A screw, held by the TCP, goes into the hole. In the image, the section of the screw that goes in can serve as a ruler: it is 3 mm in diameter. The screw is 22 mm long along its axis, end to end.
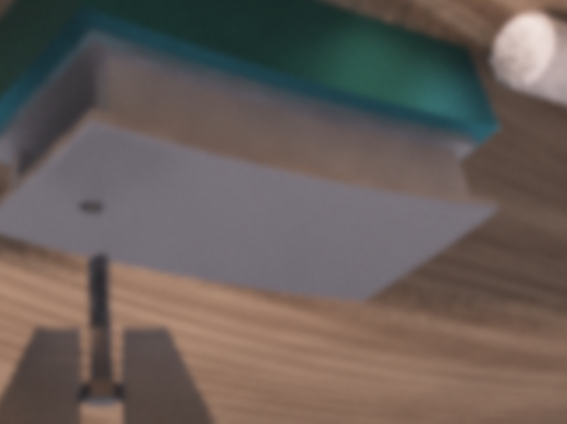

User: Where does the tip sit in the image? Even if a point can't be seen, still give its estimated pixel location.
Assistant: (98, 257)
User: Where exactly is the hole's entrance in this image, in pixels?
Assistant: (91, 208)
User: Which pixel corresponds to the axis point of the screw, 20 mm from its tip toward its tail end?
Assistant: (101, 391)
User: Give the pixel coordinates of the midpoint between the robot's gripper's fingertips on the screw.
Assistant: (101, 351)
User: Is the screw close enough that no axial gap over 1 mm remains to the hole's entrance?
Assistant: no
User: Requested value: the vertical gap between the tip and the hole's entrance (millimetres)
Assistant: 6.6 mm
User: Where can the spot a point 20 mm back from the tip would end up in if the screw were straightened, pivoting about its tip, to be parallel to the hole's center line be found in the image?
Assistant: (99, 389)
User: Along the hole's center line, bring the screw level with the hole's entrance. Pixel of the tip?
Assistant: (98, 217)
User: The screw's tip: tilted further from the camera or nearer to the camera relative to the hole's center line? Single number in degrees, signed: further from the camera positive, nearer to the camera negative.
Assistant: -3
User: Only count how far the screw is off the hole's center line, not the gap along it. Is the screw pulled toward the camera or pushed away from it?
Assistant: pushed
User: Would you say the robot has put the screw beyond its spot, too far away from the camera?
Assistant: Yes
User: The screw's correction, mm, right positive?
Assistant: -0.9 mm
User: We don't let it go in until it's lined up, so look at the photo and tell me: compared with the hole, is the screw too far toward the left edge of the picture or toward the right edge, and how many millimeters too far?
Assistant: Toward the right edge, 0.9 mm
